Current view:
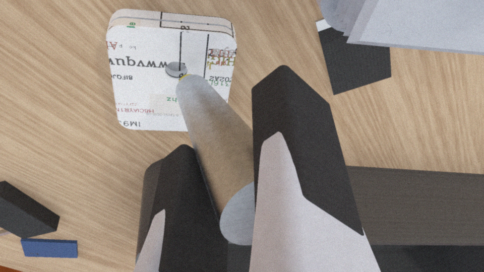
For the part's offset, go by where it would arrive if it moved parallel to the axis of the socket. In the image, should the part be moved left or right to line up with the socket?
Left
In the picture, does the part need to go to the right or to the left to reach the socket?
It needs to go to the left.
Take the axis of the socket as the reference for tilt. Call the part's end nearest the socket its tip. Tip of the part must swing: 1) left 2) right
2
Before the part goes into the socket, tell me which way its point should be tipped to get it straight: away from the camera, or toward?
Toward
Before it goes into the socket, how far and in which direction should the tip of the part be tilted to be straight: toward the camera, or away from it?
16.7° toward the camera
